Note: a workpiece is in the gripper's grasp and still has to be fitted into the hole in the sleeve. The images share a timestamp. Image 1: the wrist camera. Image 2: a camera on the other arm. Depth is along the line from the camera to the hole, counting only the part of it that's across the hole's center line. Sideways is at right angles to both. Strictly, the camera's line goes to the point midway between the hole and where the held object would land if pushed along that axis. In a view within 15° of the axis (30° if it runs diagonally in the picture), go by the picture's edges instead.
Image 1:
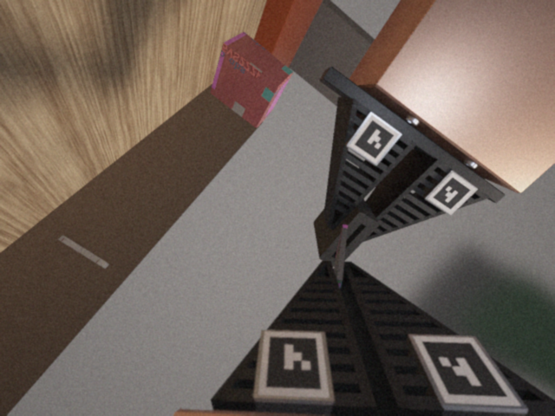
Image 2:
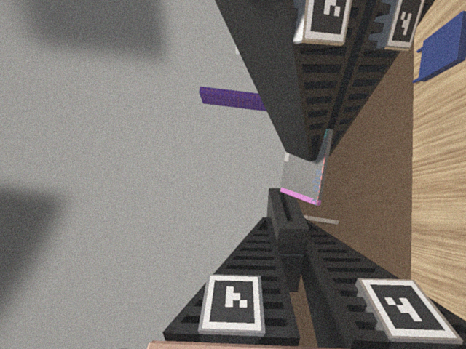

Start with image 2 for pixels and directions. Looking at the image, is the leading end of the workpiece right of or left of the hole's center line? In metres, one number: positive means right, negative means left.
0.005
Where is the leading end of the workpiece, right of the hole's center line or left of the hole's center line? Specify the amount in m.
right, 0.005 m
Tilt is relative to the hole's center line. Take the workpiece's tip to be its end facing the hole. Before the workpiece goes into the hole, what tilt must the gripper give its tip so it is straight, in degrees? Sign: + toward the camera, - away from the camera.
-17°
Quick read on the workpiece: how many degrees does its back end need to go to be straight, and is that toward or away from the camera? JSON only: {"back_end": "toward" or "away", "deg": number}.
{"back_end": "toward", "deg": 17}
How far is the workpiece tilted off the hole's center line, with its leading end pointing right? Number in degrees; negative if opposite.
-1
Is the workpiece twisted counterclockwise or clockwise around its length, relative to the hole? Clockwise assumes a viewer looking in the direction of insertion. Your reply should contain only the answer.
counterclockwise
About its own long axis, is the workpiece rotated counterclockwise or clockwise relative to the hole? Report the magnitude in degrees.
counterclockwise, 29 degrees
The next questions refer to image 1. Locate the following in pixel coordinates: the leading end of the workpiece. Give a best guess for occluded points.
(341, 242)
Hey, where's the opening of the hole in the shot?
(348, 242)
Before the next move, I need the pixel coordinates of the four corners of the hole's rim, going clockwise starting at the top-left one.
(361, 223), (366, 226), (335, 259), (331, 256)
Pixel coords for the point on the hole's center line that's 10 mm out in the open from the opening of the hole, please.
(352, 253)
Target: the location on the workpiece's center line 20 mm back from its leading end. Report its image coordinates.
(337, 273)
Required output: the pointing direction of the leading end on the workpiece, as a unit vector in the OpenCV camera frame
[0.28, -0.60, 0.75]
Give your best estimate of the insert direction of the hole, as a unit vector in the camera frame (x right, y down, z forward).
[0.04, -0.46, 0.89]
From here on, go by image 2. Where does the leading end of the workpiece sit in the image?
(298, 197)
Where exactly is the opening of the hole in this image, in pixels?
(285, 205)
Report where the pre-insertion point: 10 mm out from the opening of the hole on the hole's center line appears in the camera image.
(287, 187)
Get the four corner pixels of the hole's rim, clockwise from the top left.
(278, 192), (284, 192), (294, 221), (287, 221)
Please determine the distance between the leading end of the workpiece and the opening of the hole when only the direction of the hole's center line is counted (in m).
0.004 m
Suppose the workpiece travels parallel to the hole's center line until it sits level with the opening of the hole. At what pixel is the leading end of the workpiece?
(297, 205)
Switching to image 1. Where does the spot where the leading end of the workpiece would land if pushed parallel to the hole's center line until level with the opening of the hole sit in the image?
(339, 237)
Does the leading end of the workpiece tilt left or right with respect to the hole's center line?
right
